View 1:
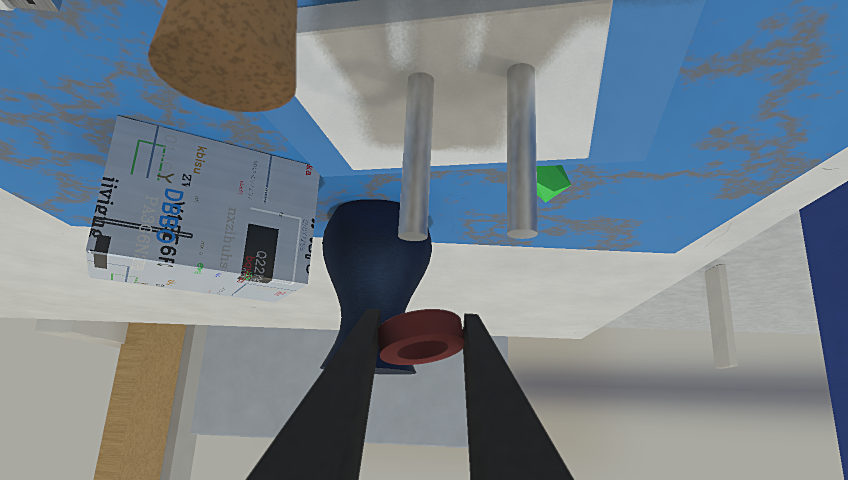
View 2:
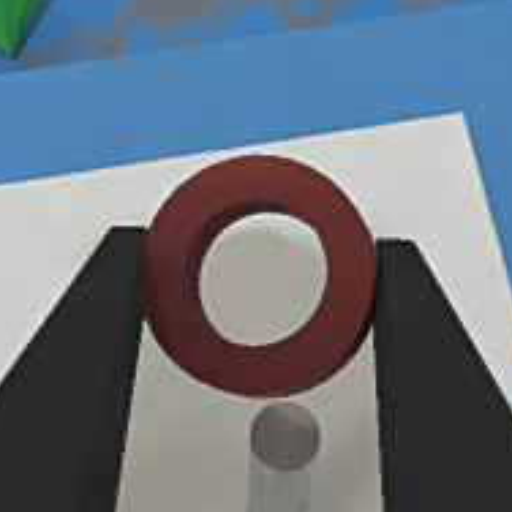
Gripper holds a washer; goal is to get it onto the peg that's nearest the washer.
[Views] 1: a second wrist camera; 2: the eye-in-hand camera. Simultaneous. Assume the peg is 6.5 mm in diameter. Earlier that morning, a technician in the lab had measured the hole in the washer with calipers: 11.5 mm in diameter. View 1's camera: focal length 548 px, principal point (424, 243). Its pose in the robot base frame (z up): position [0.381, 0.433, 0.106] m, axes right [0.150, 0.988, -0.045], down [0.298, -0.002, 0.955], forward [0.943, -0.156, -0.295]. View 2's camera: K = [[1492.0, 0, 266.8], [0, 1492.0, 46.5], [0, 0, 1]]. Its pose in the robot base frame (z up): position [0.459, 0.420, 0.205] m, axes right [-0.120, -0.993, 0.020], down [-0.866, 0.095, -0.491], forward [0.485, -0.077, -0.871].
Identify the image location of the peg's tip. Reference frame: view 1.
(412, 236)
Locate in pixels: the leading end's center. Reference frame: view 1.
(419, 326)
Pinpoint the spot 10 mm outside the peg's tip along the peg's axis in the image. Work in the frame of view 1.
(410, 280)
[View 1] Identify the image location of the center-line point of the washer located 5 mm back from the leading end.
(422, 347)
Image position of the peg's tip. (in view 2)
(285, 436)
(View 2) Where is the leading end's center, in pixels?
(267, 281)
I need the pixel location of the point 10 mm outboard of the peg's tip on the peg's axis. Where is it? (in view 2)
(288, 405)
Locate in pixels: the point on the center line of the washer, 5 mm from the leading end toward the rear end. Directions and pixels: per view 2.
(256, 273)
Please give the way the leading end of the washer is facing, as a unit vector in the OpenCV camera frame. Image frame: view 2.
[0.18, 0.29, 0.94]
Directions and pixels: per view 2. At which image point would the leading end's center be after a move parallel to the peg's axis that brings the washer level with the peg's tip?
(263, 351)
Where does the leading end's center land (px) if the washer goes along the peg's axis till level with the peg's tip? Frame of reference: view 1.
(422, 247)
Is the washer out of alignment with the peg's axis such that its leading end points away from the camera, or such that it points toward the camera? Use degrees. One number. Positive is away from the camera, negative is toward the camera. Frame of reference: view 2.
13.5
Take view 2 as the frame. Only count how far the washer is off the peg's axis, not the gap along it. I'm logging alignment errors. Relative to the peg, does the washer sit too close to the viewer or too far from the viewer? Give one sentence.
It sits too far from the viewer.
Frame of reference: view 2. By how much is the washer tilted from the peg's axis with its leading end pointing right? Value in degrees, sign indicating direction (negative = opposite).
10.1
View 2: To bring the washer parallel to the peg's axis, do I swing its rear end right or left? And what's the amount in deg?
Right, 10.1 deg
